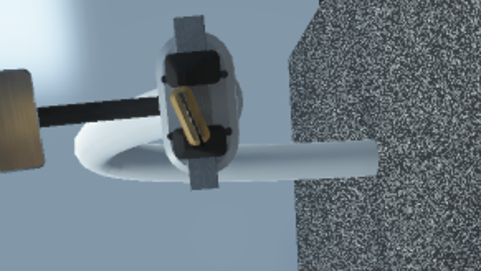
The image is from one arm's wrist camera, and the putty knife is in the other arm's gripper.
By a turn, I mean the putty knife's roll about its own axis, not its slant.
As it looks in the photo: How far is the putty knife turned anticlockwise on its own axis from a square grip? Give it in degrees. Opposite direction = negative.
18
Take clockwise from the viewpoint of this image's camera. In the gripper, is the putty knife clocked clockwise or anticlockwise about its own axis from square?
Anticlockwise
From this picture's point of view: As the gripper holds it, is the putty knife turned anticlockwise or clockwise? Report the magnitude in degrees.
18° anticlockwise
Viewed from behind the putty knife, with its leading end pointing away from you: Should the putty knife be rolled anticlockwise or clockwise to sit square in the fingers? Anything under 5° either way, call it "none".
Anticlockwise
